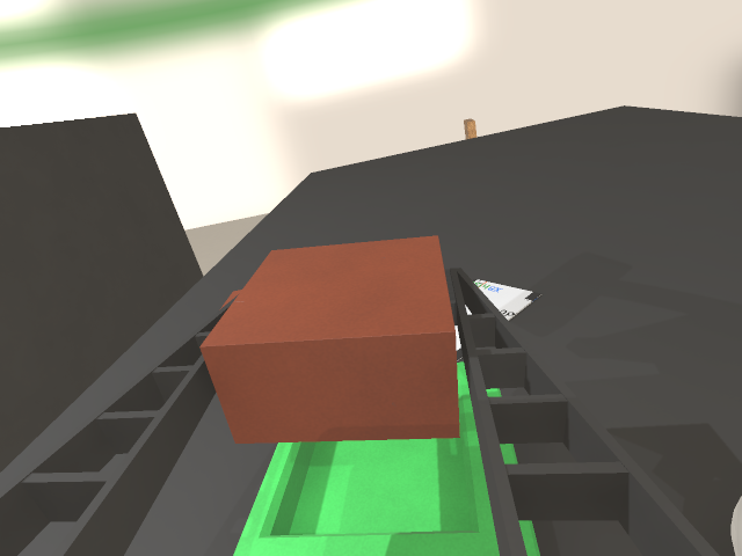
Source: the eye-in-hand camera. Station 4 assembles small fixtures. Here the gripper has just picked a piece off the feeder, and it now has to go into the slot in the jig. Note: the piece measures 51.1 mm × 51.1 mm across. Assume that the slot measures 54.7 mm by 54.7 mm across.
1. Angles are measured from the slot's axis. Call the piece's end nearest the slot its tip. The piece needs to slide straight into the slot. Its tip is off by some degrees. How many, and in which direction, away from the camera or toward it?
3 degrees, away from the camera.
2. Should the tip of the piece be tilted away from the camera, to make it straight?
No
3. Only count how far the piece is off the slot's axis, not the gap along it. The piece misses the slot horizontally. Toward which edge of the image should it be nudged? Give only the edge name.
left
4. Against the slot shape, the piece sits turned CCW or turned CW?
CCW
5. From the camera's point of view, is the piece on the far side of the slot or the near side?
The near side
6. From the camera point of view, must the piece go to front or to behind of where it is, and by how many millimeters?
To behind, 5 mm
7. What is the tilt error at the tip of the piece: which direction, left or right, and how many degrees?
Left, 5°
